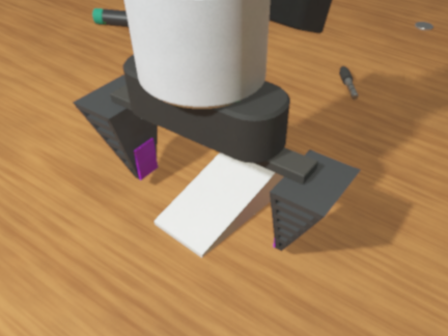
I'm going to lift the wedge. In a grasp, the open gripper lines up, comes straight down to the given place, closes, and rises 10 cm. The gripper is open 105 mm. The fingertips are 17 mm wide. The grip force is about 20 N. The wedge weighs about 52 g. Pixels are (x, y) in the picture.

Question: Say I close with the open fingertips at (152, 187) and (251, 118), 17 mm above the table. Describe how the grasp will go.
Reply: The fingers miss it, and close on air.
